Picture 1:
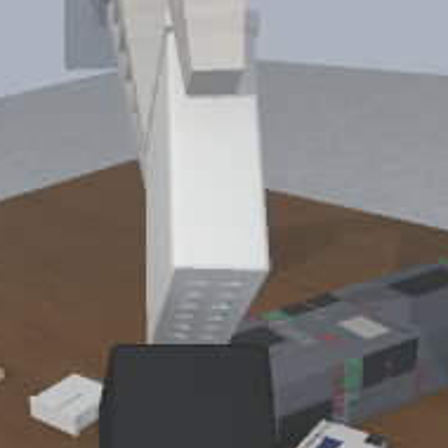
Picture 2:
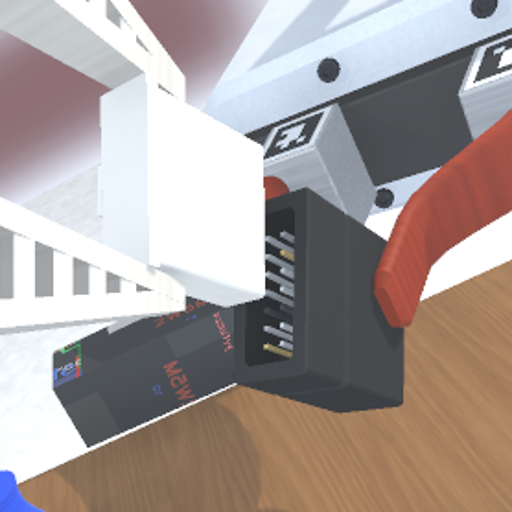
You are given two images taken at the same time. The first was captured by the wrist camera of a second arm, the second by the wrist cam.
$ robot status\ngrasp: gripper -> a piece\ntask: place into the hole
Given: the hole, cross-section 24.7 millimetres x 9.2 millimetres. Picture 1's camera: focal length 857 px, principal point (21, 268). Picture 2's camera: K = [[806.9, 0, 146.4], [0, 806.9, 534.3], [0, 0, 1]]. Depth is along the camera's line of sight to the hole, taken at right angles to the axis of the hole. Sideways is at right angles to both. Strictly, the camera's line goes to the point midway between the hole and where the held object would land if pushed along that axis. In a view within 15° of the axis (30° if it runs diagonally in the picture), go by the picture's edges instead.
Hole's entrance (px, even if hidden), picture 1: (170, 381)
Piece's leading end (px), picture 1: (200, 315)
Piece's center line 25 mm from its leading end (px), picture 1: (193, 102)
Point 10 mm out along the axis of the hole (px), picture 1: (166, 292)
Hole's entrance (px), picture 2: (269, 288)
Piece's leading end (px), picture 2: (243, 228)
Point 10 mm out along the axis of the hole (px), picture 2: (233, 271)
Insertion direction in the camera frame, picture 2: [0.66, 0.03, 0.75]
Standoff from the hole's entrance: 4.5 mm
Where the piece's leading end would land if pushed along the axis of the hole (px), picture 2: (259, 236)
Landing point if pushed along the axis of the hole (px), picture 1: (203, 359)
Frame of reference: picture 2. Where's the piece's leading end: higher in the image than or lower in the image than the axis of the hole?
Higher
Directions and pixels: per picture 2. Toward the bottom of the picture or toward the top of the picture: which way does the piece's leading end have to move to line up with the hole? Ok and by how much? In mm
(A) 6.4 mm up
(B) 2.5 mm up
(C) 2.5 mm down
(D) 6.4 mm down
D
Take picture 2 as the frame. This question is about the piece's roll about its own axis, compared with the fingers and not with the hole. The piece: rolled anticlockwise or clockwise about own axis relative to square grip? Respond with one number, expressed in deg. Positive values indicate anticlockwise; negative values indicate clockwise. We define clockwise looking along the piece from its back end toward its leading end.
0
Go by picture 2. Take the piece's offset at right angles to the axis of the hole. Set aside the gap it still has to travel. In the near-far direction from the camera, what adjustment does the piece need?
Move it nearer the camera.
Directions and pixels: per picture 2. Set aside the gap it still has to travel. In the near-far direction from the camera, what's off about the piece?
It's too far from the camera.
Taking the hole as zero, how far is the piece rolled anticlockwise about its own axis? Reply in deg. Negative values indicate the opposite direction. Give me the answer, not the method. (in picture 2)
0
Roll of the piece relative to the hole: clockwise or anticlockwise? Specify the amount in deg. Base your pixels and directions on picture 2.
0°
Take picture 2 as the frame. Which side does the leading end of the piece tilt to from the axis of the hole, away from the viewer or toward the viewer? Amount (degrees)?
0°
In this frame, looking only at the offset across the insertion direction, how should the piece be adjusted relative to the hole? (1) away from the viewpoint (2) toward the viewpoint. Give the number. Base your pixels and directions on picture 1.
1
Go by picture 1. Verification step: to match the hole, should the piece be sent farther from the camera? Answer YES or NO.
YES
